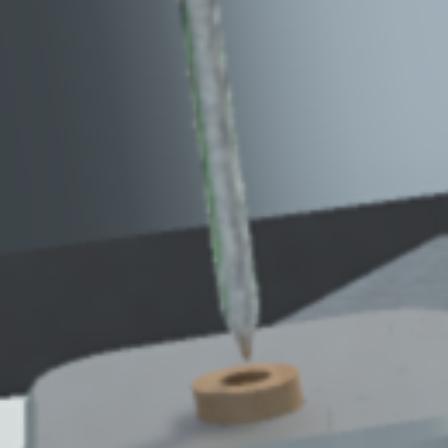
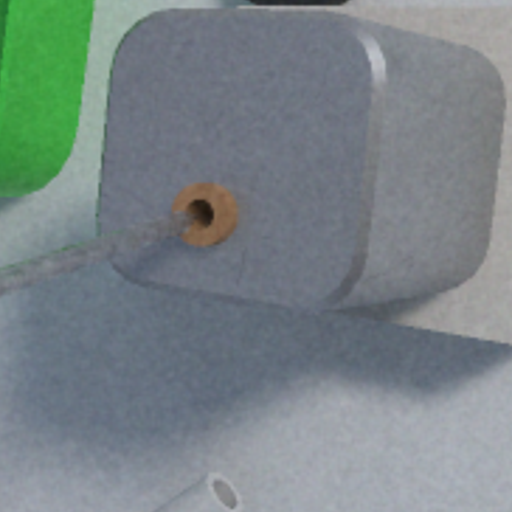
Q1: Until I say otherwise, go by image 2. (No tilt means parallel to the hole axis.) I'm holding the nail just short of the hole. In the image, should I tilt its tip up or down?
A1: Down
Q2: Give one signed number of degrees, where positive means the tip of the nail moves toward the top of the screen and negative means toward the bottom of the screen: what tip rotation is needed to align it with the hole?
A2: -9
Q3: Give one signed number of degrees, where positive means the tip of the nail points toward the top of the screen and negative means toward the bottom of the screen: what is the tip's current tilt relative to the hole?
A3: 9
